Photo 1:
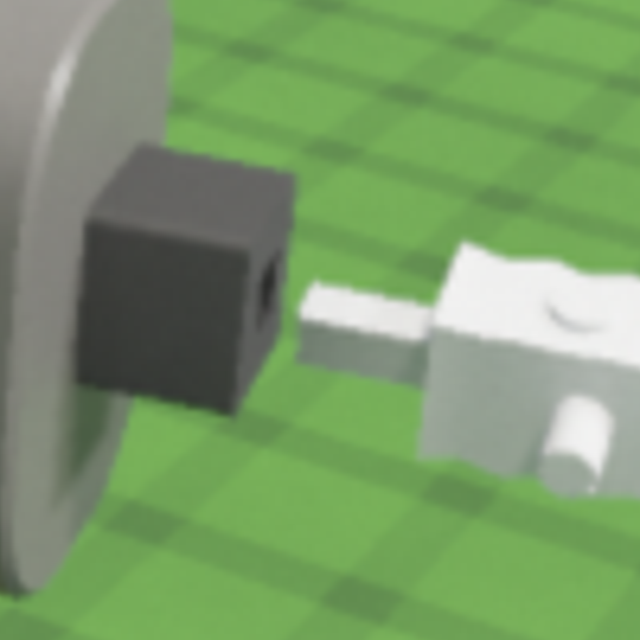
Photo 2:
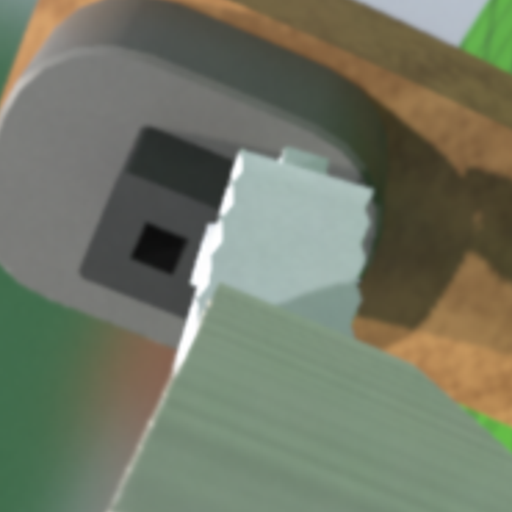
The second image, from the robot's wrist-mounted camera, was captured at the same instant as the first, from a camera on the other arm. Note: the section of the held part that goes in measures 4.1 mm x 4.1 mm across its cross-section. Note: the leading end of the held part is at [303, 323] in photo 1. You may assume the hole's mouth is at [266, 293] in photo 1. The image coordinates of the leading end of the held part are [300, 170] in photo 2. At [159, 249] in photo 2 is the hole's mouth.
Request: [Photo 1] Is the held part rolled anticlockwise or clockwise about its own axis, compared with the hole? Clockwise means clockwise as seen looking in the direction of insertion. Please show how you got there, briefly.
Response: Across its tip, its midline runs from [301, 347] to [306, 299]
Matched to the hole, that would run from [301, 349] to [306, 298]
So it's rolled about 8° anticlockwise
So: Anticlockwise

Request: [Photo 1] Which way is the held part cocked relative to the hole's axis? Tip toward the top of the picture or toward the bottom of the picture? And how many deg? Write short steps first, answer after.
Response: Tip at [303, 323]
20 mm back along its center line: [584, 380]
If it were straight, that would be at [584, 381]
The difference has a component of 0.5 px toward the top of the picture
At about 14.5 px/mm, that's 0.5 / 14.5 = 0.0 mm
Its rear end leans asin(0.0 / 20) = 0° that way
So: 0 degrees

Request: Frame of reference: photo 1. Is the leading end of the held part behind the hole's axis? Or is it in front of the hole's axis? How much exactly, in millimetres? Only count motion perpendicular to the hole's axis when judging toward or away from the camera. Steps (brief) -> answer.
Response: Photo 1: tip at [303, 323], hole at [266, 293]
Photo 2: tip at [300, 170], hole at [159, 249]
Let g be the gap along the axis, d the offset away from photo 1's camera, and s the offset downward in photo 1
s ≈ 1.5 mm
In photo 1 it looks 3.0 mm out along the axis: 0.98 g + 0.18 d = 3.0
In photo 2 it looks -11.0 mm out along the axis: 0.52 g - 0.73 d + 0.44 s = -11.0
Solving: g = 0.1 mm, d = 16.1 mm
So: 16.1 mm behind

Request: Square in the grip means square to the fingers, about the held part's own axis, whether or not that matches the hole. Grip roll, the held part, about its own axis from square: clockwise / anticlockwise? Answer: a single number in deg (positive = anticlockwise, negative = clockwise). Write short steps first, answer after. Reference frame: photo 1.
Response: Across its tip, its midline runs from [301, 347] to [306, 299]
Square in the fingers, that would run from [301, 349] to [306, 298]
So it's rolled about 8° anticlockwise
So: 8

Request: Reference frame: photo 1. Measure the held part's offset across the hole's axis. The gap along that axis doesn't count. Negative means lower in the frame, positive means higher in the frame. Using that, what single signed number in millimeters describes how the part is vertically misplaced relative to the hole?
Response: -1.5 mm

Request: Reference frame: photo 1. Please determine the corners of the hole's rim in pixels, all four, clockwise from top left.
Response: [278, 248], [271, 310], [254, 339], [261, 276]

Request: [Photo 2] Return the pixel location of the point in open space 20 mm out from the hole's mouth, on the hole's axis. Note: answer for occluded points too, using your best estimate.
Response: [118, 365]

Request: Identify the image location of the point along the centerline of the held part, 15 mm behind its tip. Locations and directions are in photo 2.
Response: [283, 249]

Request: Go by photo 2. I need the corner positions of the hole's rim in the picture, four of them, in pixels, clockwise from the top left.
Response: [145, 221], [190, 239], [172, 276], [129, 258]

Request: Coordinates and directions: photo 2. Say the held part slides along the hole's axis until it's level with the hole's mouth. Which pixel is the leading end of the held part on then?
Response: [300, 169]

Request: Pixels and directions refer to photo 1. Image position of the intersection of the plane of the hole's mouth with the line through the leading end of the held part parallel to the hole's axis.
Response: [301, 323]
